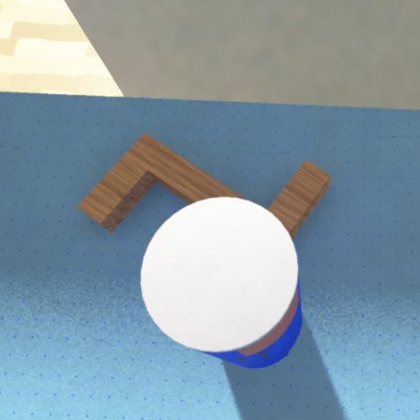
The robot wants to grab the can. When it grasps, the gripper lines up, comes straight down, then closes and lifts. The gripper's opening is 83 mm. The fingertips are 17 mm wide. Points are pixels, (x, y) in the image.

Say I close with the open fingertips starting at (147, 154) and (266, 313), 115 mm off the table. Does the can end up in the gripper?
No.
